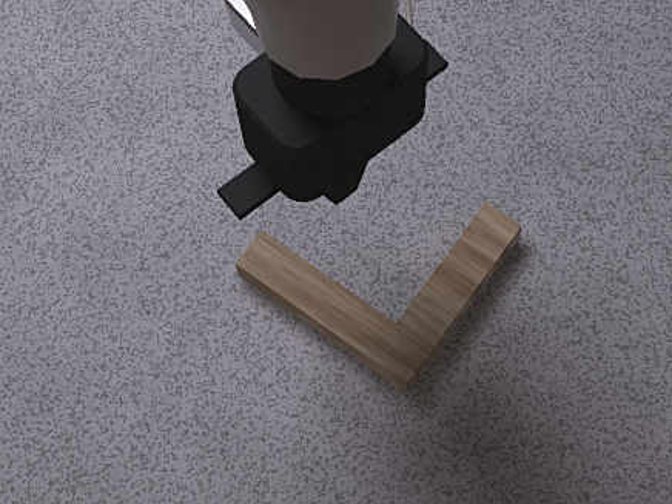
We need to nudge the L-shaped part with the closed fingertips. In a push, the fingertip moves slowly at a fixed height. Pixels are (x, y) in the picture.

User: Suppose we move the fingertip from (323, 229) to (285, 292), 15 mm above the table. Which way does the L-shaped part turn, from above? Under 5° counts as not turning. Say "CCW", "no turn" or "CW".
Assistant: CCW
